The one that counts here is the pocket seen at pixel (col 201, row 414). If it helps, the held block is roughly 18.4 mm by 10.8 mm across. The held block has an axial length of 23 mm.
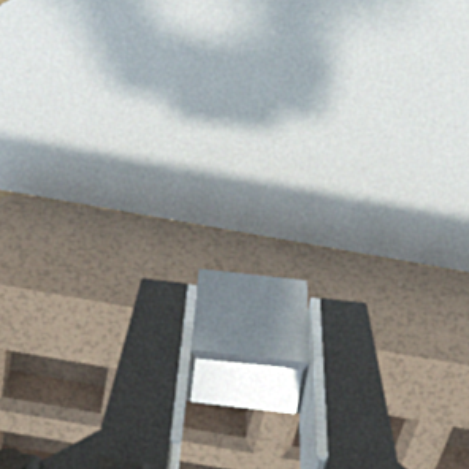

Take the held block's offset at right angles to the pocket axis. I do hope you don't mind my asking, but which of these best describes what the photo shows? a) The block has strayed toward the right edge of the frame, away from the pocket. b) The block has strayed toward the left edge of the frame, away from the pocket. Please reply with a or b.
a
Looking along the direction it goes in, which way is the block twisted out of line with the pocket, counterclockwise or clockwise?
It's twisted 5° counterclockwise out of line.
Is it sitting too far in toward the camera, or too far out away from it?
Too far in toward the camera
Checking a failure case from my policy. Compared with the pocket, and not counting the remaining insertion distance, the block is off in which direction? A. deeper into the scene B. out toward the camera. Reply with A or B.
B
